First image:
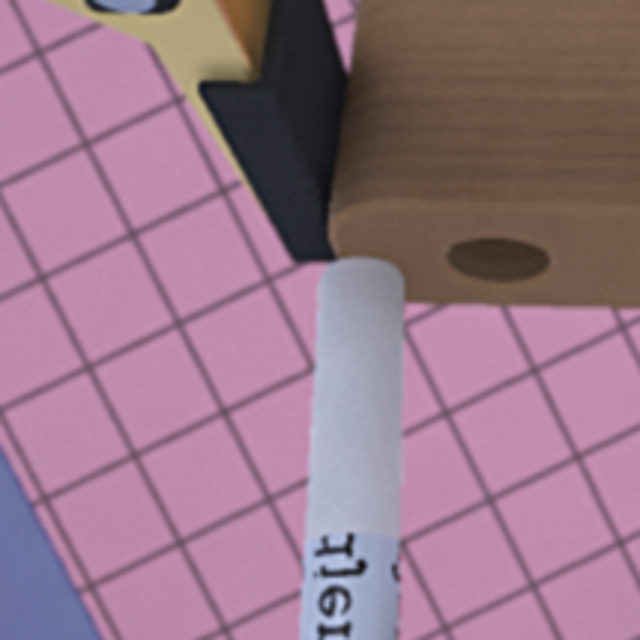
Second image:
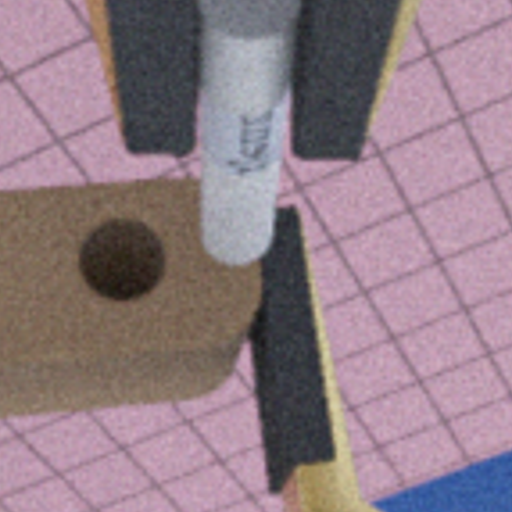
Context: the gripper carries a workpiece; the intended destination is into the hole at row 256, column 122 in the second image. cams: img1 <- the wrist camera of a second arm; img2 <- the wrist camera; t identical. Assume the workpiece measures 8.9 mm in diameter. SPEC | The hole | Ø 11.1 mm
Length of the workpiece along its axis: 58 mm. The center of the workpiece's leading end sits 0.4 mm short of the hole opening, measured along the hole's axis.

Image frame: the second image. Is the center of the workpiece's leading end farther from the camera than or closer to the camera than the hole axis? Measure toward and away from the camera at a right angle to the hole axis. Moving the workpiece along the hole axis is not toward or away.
farther
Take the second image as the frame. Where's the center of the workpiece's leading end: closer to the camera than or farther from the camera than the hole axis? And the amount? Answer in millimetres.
farther, 4.9 mm
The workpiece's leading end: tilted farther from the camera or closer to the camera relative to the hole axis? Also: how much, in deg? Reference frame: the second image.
0°
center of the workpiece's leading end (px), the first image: (362, 274)
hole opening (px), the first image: (498, 267)
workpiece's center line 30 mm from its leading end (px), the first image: (353, 554)
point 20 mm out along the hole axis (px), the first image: (488, 447)
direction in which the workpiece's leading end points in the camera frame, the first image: [-0.05, -0.92, 0.40]
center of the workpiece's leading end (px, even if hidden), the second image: (235, 233)
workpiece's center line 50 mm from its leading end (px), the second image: (246, 40)
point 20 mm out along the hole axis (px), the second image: (124, 196)
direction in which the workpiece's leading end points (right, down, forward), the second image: [-0.02, 0.39, 0.92]
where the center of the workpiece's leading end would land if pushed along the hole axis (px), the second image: (235, 235)
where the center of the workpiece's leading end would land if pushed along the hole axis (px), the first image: (363, 270)
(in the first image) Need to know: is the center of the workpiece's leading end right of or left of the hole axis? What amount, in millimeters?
left, 14.1 mm
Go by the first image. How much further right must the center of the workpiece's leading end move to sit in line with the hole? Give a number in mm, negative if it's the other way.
+14.1
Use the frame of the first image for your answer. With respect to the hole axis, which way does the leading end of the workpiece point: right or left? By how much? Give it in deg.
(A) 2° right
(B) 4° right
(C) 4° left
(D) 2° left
C
